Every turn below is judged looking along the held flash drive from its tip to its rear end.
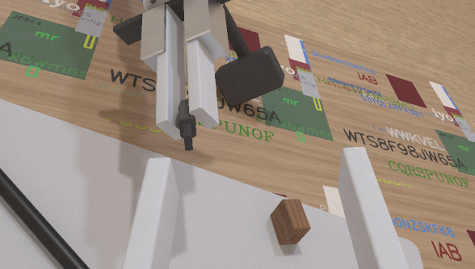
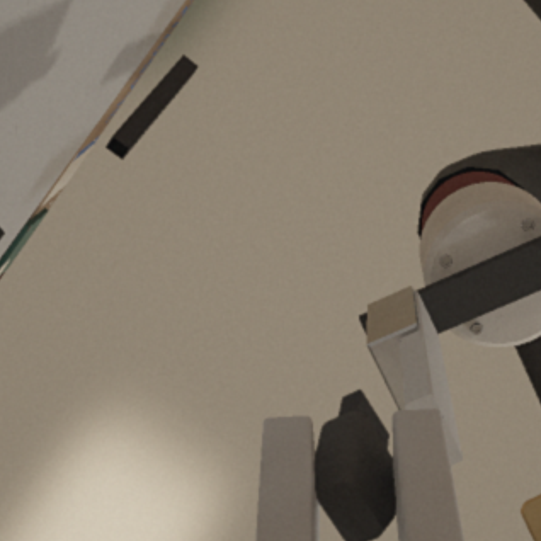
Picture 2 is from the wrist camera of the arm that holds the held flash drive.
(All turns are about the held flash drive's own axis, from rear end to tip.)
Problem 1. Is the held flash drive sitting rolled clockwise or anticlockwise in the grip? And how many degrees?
clockwise, 27 degrees
